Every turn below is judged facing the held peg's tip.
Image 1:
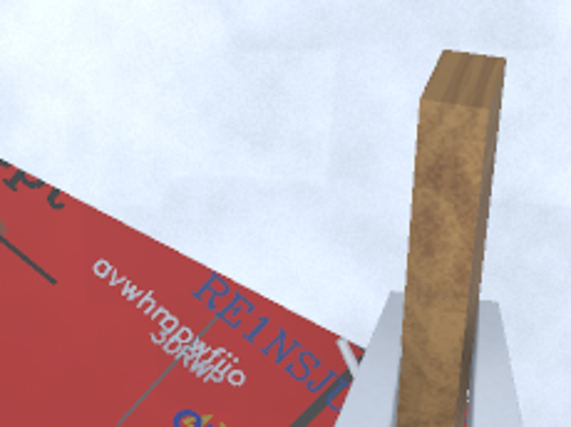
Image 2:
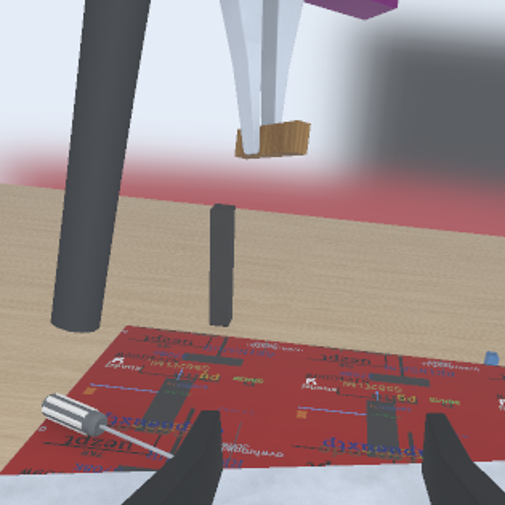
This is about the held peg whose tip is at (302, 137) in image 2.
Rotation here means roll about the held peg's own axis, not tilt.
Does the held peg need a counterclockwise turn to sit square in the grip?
Yes
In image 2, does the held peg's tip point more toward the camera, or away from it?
Toward
